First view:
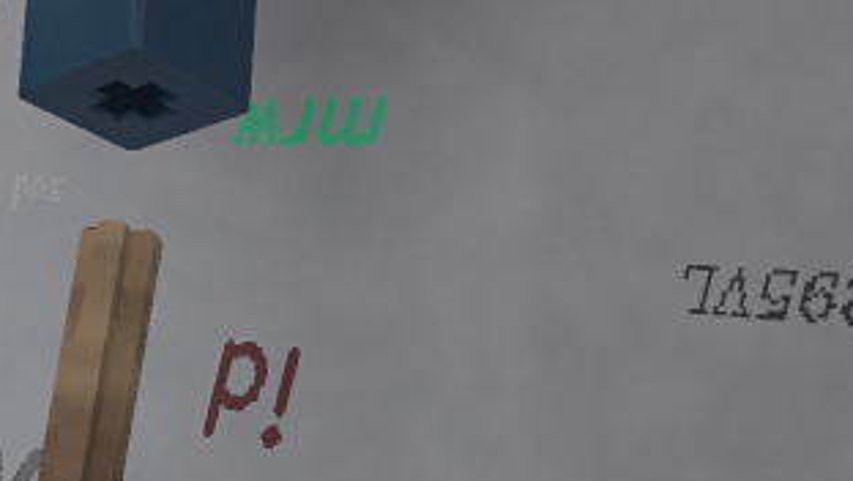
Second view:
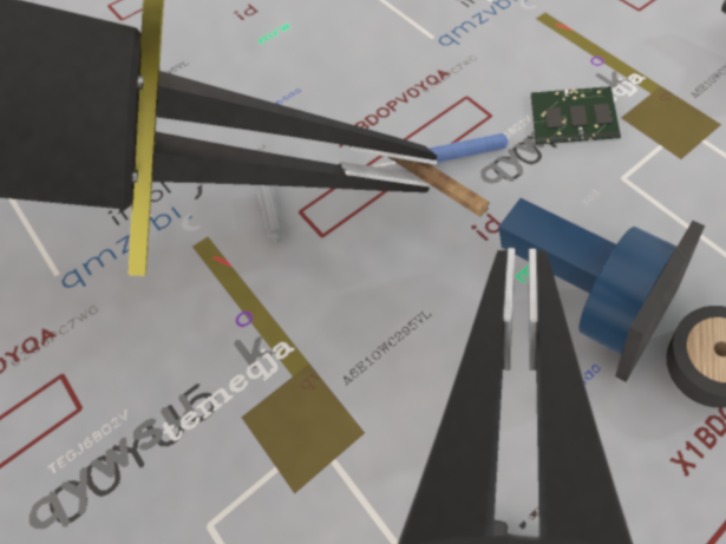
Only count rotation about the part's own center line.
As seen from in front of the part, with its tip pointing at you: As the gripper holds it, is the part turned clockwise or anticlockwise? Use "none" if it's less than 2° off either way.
Clockwise
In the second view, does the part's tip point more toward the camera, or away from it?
Toward
